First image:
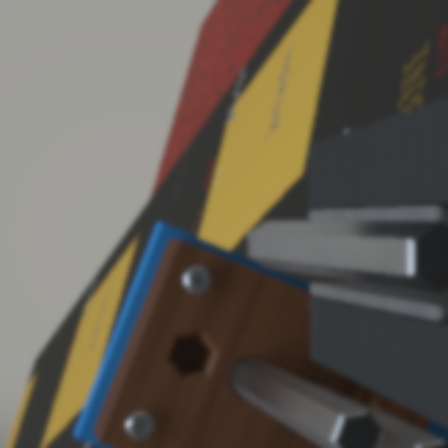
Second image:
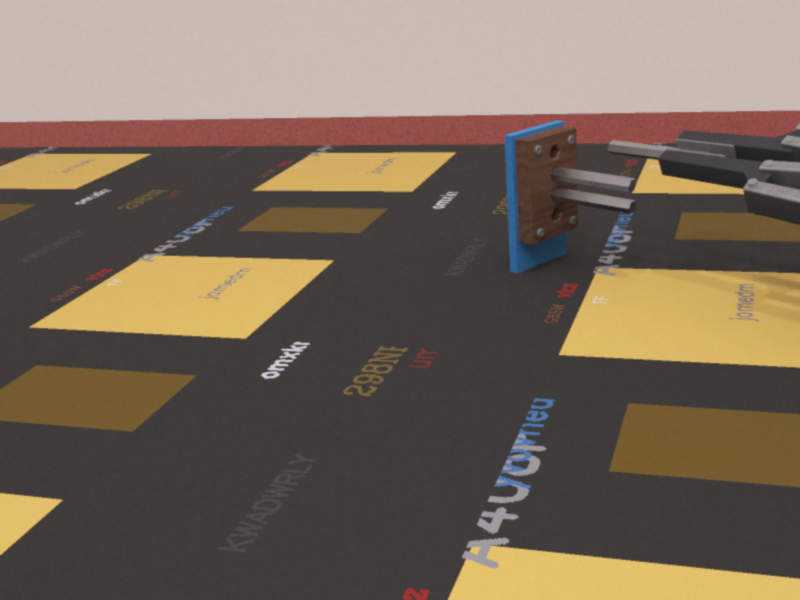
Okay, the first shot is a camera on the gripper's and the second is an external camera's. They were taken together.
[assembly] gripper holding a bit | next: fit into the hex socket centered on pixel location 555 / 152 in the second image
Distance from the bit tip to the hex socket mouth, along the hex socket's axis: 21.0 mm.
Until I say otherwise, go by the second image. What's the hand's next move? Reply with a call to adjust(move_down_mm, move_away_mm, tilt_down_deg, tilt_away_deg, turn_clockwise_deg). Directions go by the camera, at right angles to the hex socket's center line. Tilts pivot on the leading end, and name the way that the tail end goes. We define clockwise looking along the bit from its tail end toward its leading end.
adjust(6.8, -20.4, 0, 0, 23)
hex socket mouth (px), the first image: x=193, y=355
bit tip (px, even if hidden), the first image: x=266, y=244
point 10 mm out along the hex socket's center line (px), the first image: x=206, y=363
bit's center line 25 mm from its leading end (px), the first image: x=321, y=248
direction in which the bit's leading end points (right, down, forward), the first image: [-0.16, -0.01, 0.99]
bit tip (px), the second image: x=611, y=146
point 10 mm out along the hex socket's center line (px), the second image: x=569, y=154
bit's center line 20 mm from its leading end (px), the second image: x=642, y=150
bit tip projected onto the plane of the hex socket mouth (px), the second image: x=580, y=142
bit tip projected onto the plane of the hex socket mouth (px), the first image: x=232, y=241
